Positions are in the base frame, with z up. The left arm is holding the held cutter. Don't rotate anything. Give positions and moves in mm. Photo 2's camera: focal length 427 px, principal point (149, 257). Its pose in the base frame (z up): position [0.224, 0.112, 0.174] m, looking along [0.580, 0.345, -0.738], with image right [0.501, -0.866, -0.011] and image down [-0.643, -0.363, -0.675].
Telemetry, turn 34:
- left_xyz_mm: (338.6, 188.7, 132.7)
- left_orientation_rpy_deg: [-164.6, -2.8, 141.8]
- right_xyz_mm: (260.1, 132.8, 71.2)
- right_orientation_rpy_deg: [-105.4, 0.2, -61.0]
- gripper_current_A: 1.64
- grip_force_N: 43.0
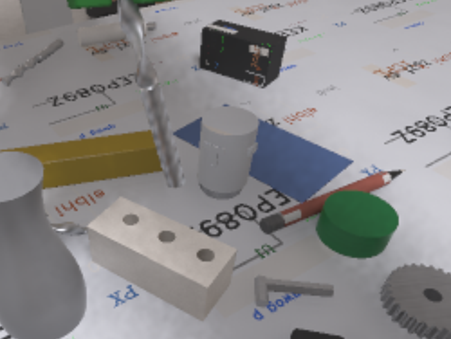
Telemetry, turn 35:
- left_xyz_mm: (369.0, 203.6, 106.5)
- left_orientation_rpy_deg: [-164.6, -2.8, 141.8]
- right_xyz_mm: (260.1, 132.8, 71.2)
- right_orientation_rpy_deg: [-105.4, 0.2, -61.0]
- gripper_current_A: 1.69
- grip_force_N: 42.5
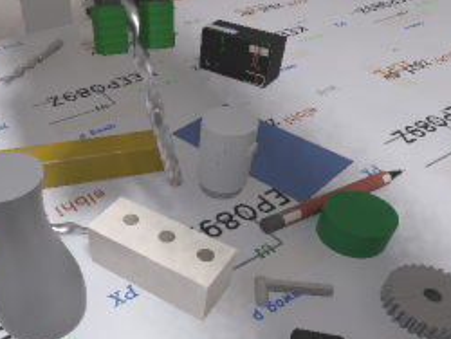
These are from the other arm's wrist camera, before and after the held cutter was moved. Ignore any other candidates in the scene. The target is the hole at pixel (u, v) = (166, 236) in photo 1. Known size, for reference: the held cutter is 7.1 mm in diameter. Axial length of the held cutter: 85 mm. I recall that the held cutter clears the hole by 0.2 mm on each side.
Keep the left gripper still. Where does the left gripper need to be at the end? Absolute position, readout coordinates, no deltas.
(369.0, 203.6, 106.5)

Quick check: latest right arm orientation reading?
[-105.4, 0.2, -61.0]
